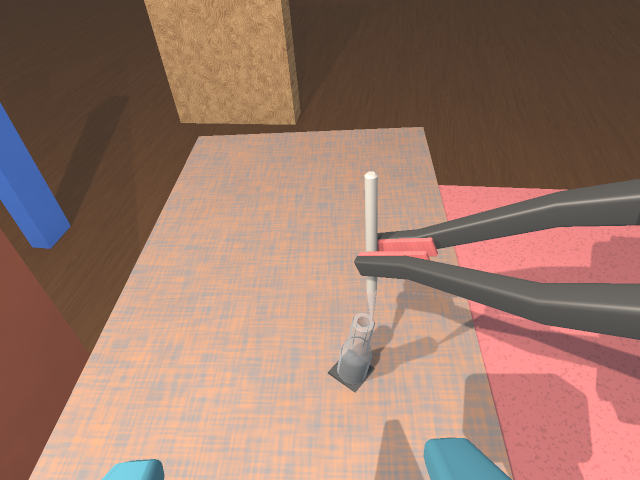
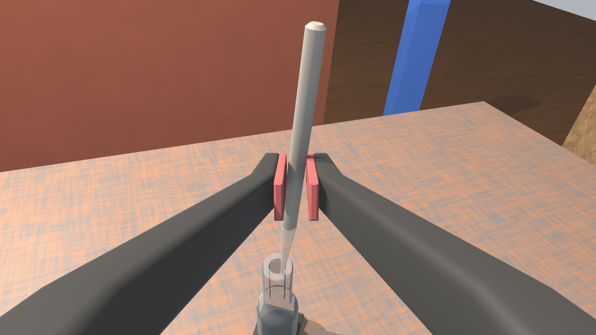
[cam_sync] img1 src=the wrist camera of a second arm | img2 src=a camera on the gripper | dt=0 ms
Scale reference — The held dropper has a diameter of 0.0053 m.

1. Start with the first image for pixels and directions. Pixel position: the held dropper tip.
x=371, y=320
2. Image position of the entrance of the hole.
x=363, y=321
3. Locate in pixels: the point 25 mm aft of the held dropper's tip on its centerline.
x=371, y=287
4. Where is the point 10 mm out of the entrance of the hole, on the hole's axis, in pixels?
x=366, y=311
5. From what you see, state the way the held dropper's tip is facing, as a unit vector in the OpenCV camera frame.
[0.08, 0.77, 0.63]
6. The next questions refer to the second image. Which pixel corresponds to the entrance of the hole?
x=277, y=266
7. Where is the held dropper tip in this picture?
x=282, y=273
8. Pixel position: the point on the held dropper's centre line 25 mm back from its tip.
x=288, y=223
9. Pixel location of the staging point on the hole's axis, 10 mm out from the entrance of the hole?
x=277, y=251
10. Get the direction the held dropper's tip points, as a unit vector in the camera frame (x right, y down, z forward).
[-0.11, 0.82, 0.56]
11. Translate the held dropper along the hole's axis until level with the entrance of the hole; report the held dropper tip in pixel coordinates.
x=282, y=275
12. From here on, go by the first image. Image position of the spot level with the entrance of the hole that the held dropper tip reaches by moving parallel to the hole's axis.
x=371, y=321
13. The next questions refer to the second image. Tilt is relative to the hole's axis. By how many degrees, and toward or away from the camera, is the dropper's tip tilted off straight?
11 degrees, toward the camera.
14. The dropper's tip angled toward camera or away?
toward
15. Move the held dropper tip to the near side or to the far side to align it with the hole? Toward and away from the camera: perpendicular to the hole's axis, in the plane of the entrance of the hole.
Far side
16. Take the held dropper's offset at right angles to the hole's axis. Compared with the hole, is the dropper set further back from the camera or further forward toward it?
Further forward
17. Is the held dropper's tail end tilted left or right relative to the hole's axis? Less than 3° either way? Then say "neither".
Right
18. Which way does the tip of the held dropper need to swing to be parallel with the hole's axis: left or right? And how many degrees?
5° right
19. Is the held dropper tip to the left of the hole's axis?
No
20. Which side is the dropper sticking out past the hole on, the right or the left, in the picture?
right
